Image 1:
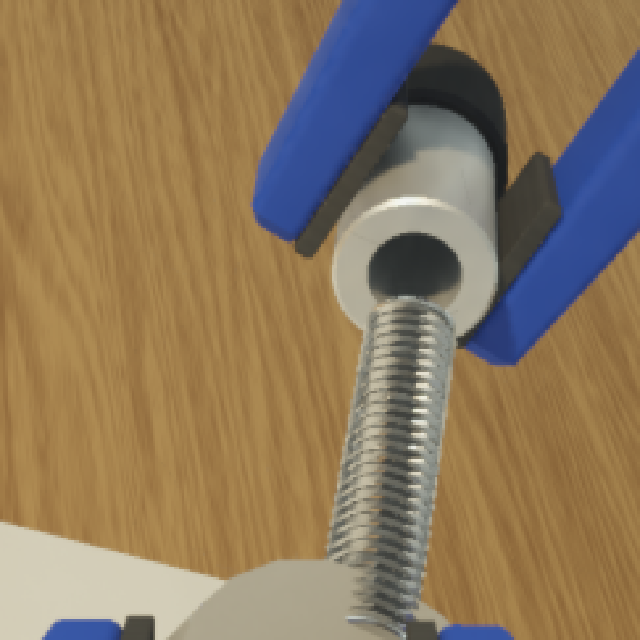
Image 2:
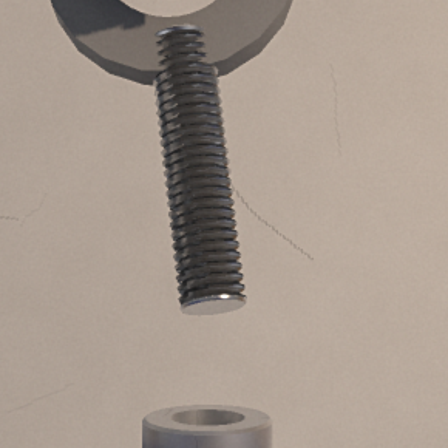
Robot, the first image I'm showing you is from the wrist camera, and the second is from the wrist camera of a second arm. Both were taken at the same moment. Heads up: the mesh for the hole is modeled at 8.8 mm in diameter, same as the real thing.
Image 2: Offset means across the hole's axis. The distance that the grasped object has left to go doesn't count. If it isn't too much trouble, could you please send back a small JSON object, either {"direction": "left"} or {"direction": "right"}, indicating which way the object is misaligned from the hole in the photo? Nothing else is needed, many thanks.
{"direction": "right"}
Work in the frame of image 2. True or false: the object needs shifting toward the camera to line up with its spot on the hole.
False
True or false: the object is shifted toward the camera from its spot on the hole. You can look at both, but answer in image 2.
True
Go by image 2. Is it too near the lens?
Yes
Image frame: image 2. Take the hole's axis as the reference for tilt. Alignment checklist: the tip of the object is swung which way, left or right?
right
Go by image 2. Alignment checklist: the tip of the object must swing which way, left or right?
left
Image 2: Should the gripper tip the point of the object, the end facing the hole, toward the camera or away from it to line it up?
Away from it
